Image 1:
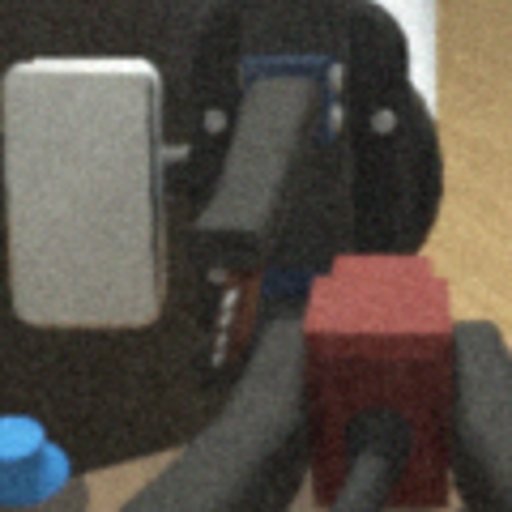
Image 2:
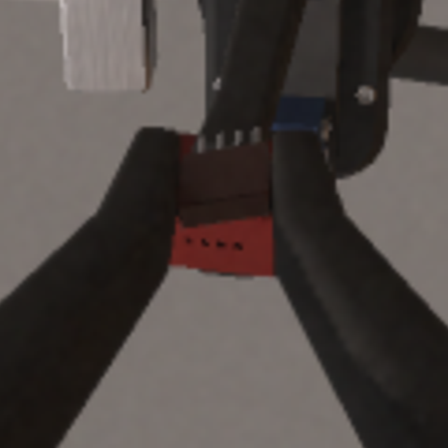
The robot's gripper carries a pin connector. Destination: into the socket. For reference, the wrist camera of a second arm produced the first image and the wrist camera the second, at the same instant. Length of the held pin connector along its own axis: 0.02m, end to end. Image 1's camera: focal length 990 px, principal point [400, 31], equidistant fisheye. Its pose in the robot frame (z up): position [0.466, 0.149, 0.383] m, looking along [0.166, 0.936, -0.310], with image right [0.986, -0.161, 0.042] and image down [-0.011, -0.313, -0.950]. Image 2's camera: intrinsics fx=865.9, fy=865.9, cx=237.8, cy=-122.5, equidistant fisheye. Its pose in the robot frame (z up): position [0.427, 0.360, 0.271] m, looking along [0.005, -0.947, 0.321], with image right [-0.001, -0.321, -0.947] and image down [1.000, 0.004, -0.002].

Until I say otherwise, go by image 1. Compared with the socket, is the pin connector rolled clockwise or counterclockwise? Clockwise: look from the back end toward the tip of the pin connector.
Counterclockwise
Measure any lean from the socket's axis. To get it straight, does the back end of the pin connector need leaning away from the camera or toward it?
Toward the camera
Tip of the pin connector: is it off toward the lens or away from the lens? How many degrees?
Toward the lens, 10°
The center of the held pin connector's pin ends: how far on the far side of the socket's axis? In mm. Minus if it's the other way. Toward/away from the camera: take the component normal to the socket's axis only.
7.9
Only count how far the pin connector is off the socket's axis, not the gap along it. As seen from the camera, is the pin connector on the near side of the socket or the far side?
far
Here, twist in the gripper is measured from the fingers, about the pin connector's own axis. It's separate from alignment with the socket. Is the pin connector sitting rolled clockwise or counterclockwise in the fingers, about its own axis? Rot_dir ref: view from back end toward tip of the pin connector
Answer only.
Counterclockwise
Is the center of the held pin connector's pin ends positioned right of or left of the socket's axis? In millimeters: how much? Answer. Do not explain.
Left, 19.3 mm
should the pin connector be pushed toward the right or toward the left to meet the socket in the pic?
toward the right
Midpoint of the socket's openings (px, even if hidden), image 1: [385, 325]
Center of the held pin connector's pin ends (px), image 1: [220, 336]
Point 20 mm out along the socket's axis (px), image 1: [389, 258]
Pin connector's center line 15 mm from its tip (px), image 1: [241, 302]
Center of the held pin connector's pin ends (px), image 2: [229, 134]
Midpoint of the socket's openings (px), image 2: [213, 244]
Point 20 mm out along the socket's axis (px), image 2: [180, 325]
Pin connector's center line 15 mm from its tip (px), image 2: [225, 190]
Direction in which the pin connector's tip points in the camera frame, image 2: [0.02, -0.19, 0.98]
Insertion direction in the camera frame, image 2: [0.19, -0.18, 0.96]
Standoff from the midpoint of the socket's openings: 2.1 mm
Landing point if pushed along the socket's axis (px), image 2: [232, 127]
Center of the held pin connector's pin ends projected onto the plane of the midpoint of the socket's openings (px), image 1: [217, 343]
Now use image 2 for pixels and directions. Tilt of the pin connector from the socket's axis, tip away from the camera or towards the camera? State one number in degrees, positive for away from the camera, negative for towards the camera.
3
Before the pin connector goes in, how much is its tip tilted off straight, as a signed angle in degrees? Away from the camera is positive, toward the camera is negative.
+3°
